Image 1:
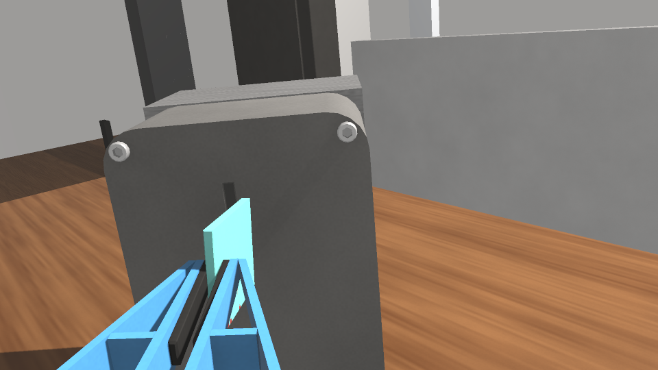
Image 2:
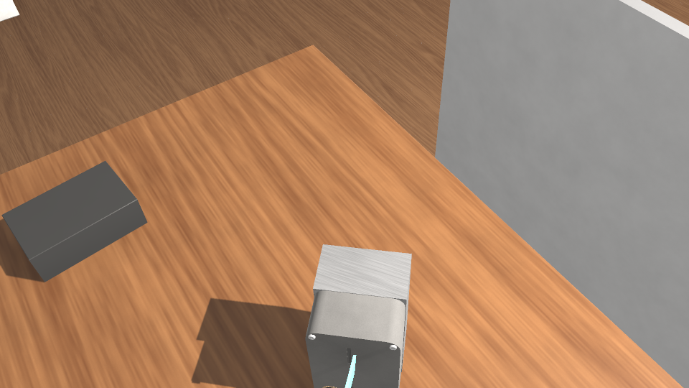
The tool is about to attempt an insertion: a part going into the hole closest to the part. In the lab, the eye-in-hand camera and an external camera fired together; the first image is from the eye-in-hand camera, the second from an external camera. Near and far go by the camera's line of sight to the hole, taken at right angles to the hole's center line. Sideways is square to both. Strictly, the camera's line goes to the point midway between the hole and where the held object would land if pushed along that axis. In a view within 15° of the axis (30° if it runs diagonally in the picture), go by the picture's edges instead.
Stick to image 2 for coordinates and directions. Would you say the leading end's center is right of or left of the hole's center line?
Right

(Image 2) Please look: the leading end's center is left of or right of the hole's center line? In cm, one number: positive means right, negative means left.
0.45

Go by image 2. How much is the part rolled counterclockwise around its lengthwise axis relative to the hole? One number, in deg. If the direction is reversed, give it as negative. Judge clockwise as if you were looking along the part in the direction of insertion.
-3

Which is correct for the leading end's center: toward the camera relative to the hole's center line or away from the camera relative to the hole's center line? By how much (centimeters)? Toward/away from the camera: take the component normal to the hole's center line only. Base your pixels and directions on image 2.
Away, 0.25 cm

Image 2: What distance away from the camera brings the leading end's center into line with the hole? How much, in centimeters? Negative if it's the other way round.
-0.25

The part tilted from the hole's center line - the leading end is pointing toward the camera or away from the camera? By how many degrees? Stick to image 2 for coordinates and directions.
Away, 7°

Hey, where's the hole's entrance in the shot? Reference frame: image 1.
(234,226)

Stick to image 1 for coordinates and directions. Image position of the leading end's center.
(248,241)

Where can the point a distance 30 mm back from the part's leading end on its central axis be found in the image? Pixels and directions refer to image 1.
(214,282)

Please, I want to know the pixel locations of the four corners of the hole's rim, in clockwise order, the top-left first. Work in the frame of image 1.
(223,184), (232,183), (245,266), (236,266)

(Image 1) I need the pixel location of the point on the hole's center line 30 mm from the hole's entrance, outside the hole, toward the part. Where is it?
(209,278)

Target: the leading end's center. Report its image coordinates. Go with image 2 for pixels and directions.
(354,363)

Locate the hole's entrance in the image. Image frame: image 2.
(349,356)

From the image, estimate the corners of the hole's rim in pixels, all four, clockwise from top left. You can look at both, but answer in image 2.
(347,348), (350,348), (351,363), (348,363)

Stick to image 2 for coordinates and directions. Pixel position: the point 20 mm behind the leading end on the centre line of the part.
(348,386)

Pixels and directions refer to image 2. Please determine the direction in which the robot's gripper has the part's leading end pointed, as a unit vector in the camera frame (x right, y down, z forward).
[0.23, -0.66, 0.72]

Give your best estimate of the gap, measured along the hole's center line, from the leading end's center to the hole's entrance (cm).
0.45 cm

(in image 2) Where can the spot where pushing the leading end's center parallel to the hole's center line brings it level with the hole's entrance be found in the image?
(354,358)

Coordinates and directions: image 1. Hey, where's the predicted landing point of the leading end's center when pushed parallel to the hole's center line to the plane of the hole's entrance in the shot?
(251,234)

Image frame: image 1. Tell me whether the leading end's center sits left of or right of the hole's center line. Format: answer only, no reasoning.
Right

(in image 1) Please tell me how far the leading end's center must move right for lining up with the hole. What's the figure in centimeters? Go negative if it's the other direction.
-0.51

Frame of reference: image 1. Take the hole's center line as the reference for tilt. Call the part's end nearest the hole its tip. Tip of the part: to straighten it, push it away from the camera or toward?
Toward

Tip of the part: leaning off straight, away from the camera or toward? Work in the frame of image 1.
Away
